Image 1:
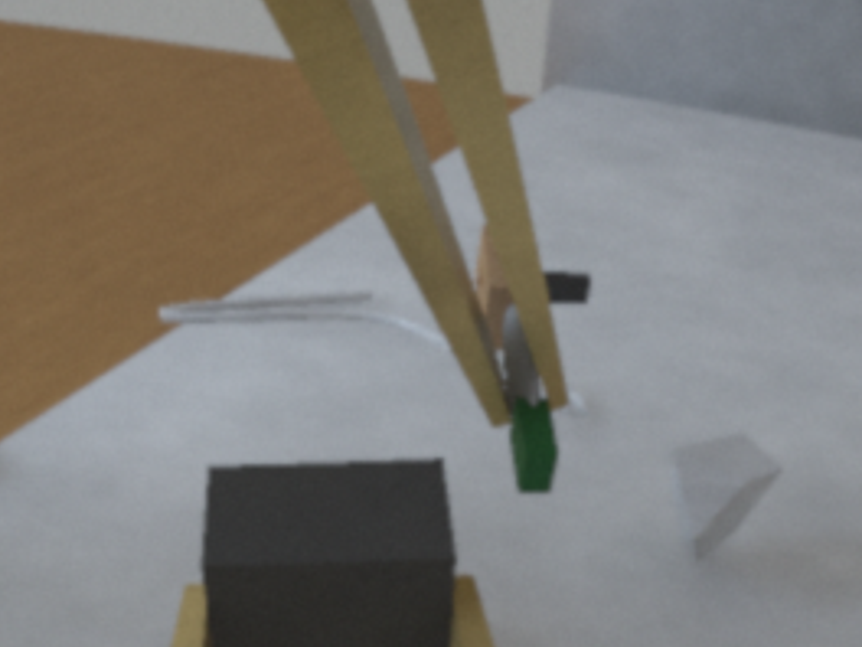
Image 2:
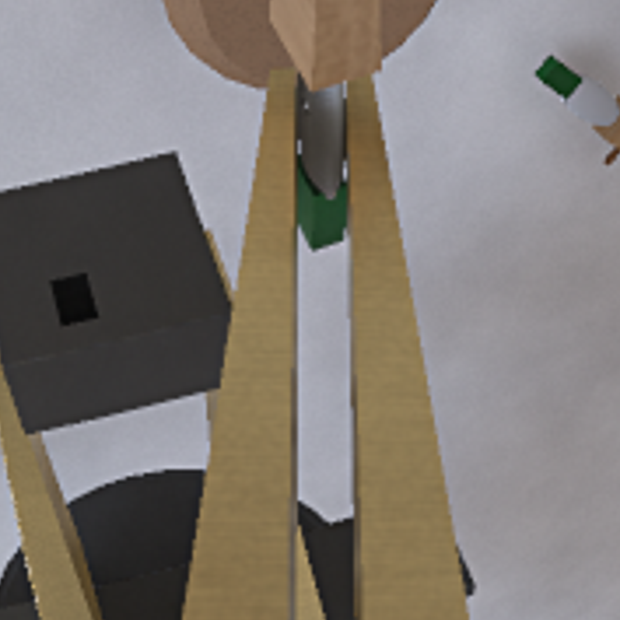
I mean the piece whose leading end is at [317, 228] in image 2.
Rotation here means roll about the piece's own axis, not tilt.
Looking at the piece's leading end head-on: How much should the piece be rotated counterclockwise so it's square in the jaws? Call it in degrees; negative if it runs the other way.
23

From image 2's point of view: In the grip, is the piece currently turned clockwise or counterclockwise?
Counterclockwise

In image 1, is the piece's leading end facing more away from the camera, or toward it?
Toward

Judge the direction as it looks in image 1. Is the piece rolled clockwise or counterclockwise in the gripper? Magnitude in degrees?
23° clockwise
